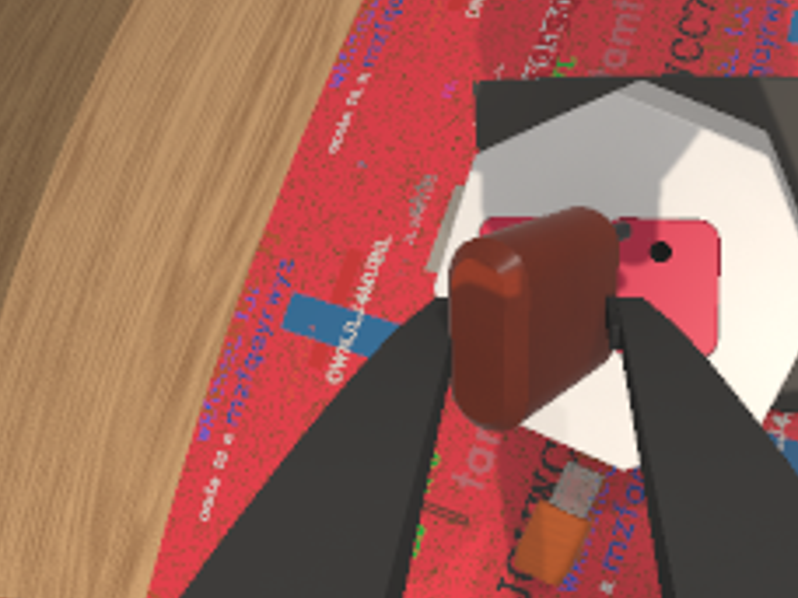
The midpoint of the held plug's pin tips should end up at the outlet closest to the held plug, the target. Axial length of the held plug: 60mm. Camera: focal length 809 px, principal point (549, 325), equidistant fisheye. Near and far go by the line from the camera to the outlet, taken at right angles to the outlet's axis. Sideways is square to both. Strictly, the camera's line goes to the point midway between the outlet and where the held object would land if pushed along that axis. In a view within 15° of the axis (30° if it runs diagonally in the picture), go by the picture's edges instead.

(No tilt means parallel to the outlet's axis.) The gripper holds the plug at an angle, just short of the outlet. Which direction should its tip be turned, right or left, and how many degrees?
Left, 15 degrees
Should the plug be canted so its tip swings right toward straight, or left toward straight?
Left
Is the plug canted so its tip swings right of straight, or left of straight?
Right
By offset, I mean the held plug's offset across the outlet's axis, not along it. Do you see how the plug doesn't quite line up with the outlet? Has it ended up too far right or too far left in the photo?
It's ended up too far left.
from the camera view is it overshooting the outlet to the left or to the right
to the left
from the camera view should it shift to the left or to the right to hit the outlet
to the right
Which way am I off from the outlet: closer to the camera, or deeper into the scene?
Closer to the camera.
